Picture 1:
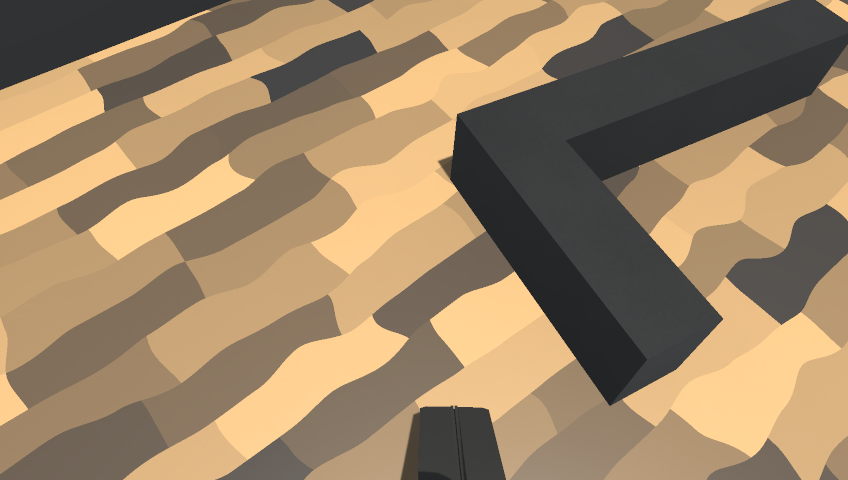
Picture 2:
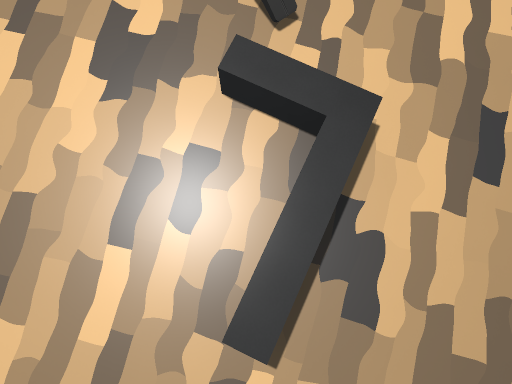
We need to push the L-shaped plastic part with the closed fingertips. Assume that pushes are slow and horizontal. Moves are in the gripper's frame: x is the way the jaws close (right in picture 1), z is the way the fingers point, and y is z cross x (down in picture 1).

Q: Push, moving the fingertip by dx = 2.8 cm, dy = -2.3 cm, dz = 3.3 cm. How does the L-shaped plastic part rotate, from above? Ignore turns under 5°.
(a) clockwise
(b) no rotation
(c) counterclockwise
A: b

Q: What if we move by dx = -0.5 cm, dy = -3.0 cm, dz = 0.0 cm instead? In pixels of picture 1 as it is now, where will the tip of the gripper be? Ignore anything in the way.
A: (435, 281)

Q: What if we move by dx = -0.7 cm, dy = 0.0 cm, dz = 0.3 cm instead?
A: (421, 405)
